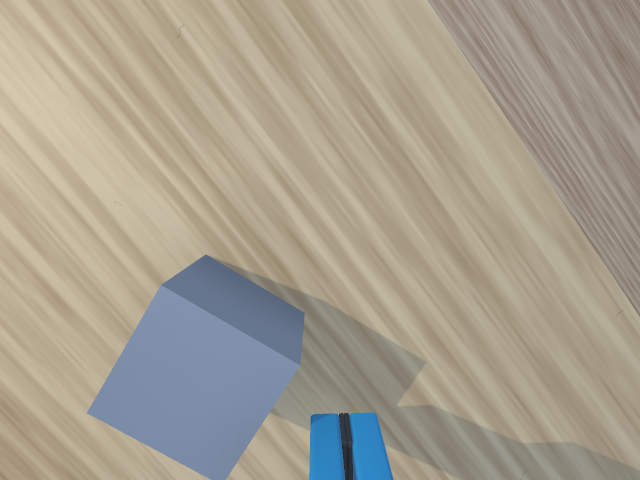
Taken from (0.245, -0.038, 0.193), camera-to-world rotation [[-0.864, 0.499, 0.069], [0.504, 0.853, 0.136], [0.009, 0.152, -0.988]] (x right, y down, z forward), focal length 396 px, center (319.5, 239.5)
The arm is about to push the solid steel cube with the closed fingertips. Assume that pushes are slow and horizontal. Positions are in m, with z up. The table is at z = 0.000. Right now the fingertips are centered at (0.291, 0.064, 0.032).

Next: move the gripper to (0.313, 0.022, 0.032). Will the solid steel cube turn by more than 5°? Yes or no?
No
